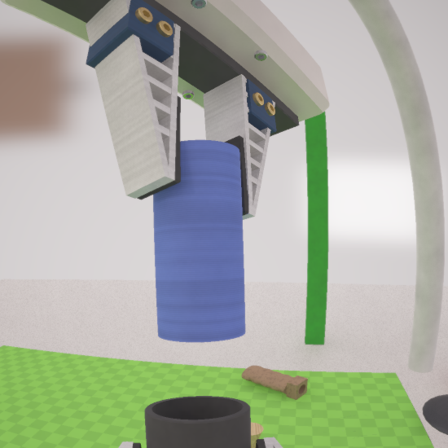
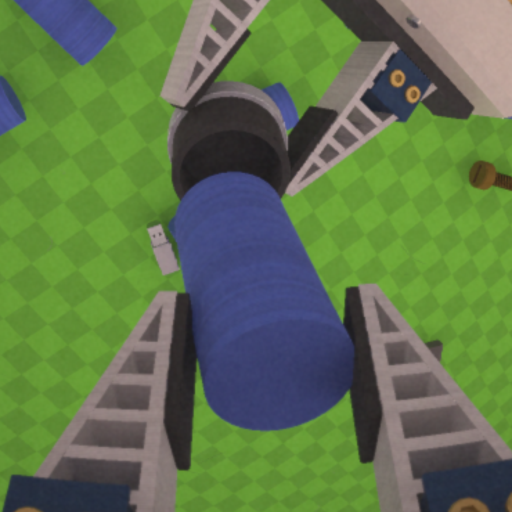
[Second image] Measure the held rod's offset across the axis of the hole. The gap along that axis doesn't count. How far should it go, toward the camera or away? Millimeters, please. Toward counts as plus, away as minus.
-1.1 mm

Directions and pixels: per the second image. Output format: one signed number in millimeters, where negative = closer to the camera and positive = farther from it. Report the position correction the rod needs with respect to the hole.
1.1

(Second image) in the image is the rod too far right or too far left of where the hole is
too far left

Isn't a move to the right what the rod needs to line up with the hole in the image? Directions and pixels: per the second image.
Yes

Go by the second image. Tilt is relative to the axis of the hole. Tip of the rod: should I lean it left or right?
Right.

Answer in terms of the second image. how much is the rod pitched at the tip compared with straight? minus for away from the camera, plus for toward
-4.7°

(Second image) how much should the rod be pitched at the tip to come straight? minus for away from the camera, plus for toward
+4.7°
